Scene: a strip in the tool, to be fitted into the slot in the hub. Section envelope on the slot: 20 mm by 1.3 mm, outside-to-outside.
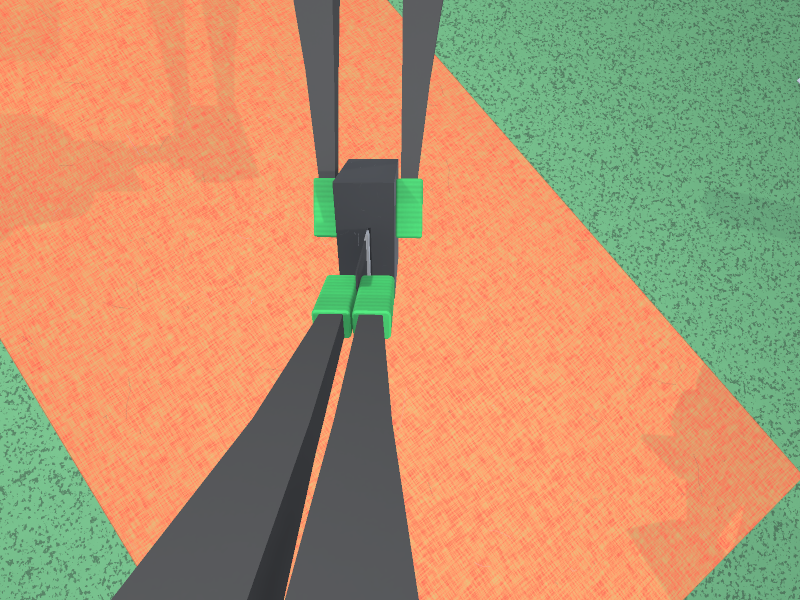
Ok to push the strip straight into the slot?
Yes. It's lined up and straight, so slide it straight in.
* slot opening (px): (369, 253)
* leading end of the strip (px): (368, 255)
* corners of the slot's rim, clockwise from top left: (366, 228), (370, 228), (371, 276), (368, 276)
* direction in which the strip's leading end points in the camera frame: [0.03, -0.49, 0.87]
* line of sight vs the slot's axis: 24°
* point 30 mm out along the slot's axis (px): (360, 290)
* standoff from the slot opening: 1.7 mm
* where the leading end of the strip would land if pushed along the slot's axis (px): (369, 253)
